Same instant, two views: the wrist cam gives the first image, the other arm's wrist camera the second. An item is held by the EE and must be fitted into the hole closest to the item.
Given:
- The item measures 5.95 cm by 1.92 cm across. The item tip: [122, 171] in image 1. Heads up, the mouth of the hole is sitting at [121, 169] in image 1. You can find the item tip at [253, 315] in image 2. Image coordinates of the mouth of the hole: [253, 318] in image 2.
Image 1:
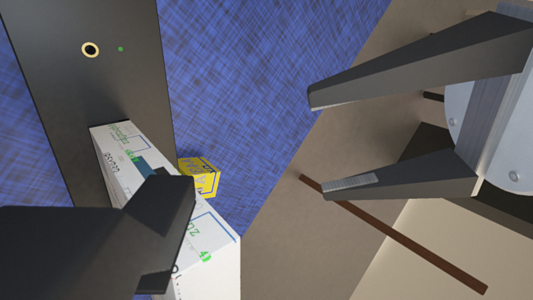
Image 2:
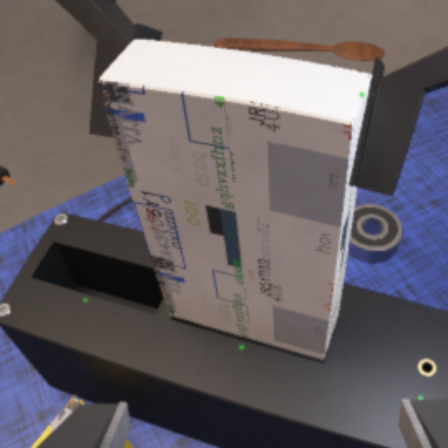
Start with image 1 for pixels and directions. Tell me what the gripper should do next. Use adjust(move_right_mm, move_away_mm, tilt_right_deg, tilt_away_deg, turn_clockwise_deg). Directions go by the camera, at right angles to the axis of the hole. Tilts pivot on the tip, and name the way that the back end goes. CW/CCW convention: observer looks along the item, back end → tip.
adjust(0.0, 0.0, 0, 0, 0)
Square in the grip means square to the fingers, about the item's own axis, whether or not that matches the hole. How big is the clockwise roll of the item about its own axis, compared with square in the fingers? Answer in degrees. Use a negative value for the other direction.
0
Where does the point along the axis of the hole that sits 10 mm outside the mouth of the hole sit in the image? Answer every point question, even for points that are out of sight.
[126, 177]
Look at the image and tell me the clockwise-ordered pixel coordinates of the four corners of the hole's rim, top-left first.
[87, 126], [129, 118], [147, 202], [114, 215]
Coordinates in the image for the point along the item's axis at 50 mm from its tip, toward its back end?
[152, 219]
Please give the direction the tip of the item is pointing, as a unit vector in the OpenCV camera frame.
[-0.65, -0.37, 0.66]
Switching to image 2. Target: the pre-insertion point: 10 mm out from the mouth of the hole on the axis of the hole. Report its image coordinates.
[252, 304]
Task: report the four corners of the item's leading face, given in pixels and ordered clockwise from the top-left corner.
[189, 277], [336, 317], [323, 358], [171, 314]
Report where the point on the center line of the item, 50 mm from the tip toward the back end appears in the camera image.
[245, 229]
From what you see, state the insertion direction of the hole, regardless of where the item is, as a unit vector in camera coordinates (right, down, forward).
[0.03, 0.51, 0.86]
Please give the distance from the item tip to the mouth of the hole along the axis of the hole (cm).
0.2 cm
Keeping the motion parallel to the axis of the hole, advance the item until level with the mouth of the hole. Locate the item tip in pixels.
[253, 318]
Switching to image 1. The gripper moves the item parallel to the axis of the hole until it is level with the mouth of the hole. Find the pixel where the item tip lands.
[121, 169]
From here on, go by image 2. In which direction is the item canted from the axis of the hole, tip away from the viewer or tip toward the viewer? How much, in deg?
0 deg
